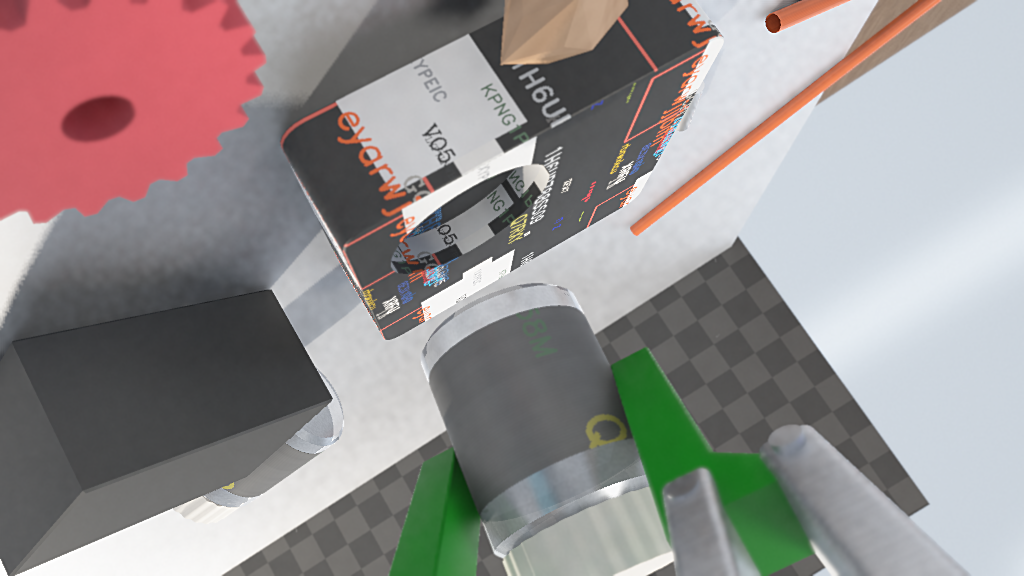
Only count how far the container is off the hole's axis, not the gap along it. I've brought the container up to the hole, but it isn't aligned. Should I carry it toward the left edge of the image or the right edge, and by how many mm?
The right edge, 7.8 mm
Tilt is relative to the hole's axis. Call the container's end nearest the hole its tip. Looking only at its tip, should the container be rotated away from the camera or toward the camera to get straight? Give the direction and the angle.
Toward the camera, 14°
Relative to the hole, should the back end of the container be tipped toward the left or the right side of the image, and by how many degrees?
Toward the right side, 7 degrees
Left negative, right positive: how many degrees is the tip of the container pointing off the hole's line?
7°
